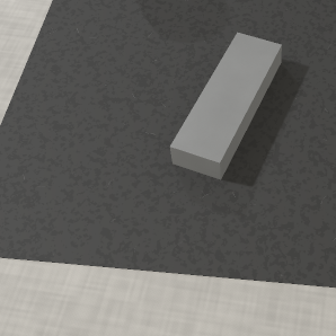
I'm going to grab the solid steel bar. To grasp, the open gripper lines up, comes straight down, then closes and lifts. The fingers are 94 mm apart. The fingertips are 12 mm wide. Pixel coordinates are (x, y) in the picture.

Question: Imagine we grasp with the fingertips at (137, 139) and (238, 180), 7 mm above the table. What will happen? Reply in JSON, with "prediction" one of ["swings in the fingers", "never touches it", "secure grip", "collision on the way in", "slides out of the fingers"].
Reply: {"prediction": "swings in the fingers"}
